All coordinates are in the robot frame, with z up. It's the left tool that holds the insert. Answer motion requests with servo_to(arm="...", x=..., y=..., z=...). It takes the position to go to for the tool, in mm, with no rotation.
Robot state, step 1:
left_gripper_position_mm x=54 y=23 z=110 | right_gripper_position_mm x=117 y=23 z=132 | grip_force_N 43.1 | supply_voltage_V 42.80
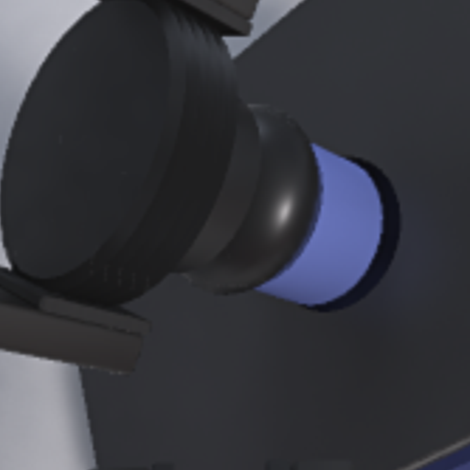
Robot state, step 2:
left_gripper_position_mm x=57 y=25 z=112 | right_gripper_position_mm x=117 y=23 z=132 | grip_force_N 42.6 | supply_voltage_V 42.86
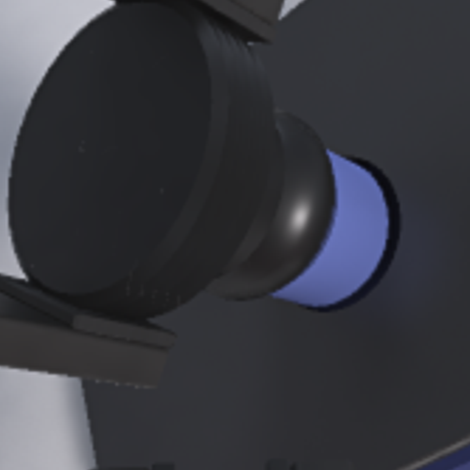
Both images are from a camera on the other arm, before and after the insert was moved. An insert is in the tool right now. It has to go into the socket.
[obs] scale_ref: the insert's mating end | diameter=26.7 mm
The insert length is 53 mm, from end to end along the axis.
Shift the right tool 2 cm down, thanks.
servo_to(arm="right", x=117, y=23, z=112)
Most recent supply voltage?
42.86 V
